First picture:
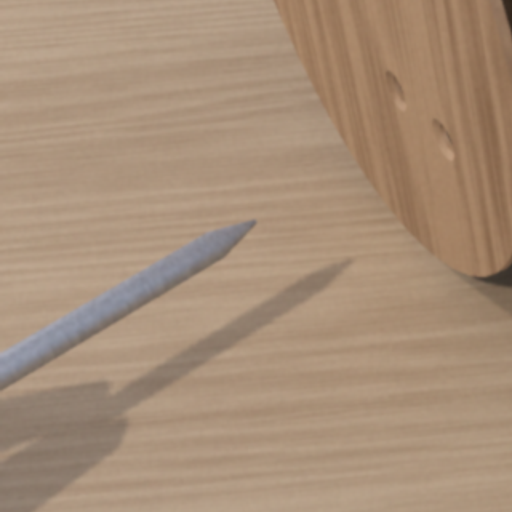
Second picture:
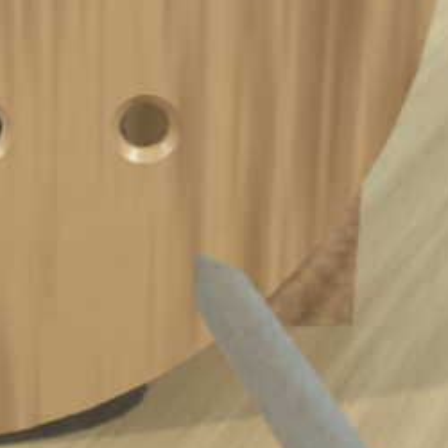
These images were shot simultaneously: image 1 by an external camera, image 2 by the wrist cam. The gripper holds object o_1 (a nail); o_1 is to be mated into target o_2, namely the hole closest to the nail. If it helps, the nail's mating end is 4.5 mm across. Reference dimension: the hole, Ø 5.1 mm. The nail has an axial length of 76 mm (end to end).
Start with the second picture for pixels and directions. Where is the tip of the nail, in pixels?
(196, 255)

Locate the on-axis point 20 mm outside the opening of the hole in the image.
(168, 205)

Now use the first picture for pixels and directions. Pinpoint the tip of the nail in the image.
(255, 221)

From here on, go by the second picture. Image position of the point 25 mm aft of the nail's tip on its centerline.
(310, 427)

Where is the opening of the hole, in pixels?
(145, 129)

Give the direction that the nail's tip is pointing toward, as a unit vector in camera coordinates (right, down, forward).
[-0.20, -0.33, 0.92]

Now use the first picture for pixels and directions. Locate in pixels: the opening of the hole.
(443, 139)

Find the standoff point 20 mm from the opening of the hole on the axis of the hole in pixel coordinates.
(326, 189)

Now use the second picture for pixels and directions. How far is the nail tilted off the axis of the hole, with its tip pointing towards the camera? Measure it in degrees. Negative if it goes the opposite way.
+4.6

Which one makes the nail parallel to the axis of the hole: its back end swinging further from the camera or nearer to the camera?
Nearer

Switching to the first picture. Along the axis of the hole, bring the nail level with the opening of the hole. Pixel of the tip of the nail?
(445, 139)

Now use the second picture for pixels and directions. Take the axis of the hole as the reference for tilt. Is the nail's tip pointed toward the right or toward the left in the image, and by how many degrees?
Toward the left, 8.2°

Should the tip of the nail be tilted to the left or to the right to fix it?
The tip should be tilted to the right.

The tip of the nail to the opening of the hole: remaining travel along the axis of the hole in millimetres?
31.7 mm

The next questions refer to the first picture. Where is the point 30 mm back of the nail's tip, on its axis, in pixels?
(70, 331)

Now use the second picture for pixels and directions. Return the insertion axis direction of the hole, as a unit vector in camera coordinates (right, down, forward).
[-0.04, -0.30, 0.95]

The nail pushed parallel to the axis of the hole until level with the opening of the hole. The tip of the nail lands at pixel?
(154, 123)

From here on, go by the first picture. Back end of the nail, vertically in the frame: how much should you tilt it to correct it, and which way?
7.3°, up

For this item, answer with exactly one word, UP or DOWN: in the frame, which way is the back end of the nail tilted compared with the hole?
DOWN

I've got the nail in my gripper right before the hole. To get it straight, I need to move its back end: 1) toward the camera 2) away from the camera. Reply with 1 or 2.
2
